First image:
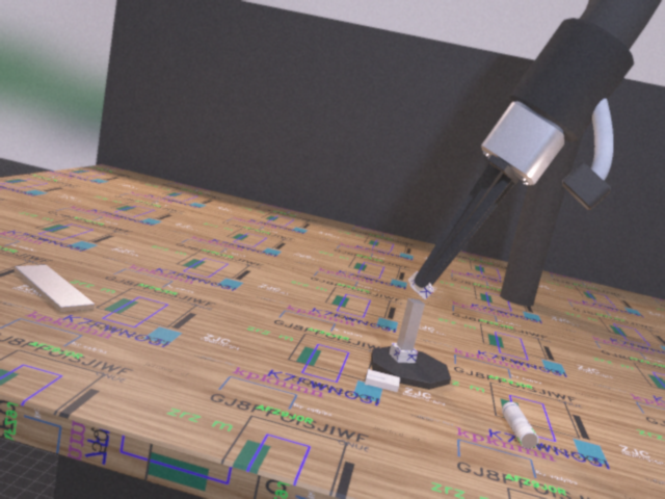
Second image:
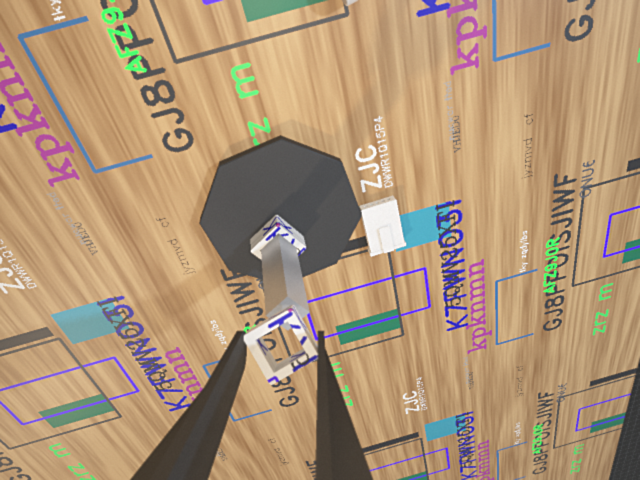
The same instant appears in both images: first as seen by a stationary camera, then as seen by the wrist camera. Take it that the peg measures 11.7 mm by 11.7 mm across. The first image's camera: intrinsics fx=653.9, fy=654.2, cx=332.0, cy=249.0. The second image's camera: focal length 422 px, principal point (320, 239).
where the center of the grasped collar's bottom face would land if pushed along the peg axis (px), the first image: (414, 299)
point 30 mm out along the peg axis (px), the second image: (296, 376)
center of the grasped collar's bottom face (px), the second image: (283, 339)
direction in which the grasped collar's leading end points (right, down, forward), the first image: [-0.69, 0.68, 0.24]
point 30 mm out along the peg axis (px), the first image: (424, 270)
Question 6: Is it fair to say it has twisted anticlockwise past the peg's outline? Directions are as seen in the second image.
No
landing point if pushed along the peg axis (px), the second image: (281, 320)
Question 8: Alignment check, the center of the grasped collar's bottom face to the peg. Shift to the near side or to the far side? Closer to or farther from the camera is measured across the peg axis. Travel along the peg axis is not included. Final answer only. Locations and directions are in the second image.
near side
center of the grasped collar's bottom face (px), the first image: (416, 289)
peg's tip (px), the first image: (416, 301)
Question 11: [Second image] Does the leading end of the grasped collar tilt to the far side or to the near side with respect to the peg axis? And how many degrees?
far side, 31°
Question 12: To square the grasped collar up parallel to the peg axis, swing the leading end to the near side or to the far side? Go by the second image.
near side
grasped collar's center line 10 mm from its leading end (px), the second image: (281, 346)
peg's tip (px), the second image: (287, 313)
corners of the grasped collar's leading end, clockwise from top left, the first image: (408, 278), (422, 291), (425, 300), (410, 287)
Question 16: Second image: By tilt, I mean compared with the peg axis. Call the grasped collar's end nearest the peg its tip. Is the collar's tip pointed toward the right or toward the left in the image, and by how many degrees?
Toward the right, 6°
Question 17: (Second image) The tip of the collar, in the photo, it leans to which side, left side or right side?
right
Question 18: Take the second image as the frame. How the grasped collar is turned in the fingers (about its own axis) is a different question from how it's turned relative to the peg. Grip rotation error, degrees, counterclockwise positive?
+30°
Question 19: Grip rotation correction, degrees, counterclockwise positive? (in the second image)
-30°
